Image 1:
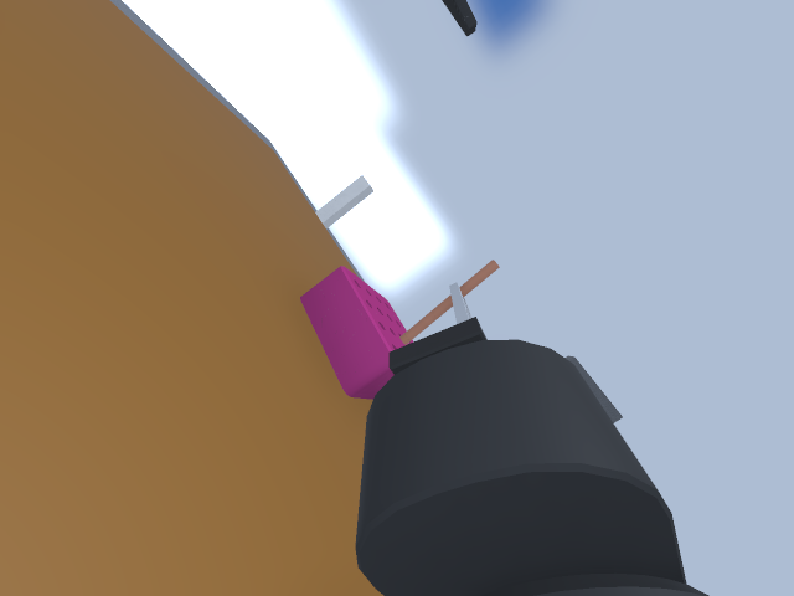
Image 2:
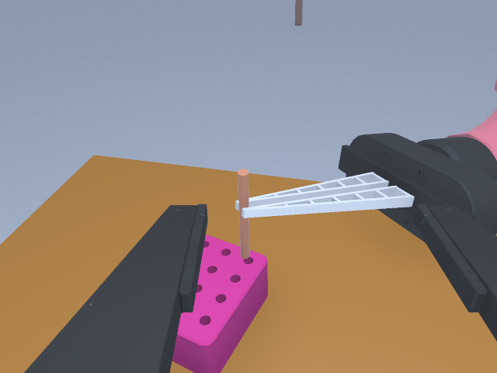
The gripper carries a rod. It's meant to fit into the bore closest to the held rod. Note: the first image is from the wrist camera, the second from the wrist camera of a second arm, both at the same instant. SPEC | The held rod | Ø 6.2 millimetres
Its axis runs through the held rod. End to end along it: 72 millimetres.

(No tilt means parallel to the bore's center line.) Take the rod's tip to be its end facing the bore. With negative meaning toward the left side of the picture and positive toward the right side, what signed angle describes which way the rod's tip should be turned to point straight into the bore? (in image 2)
+2°

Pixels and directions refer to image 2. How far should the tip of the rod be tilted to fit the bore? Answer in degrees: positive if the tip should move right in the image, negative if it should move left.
+2°

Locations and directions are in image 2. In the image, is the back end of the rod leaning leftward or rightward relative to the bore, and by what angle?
Rightward, 2°

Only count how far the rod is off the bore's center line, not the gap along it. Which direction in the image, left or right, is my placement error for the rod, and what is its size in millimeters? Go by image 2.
Left, 2.1 mm

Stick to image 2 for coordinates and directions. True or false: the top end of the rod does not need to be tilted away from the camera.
False

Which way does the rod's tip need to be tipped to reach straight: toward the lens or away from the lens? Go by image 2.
Toward the lens, by 4°.
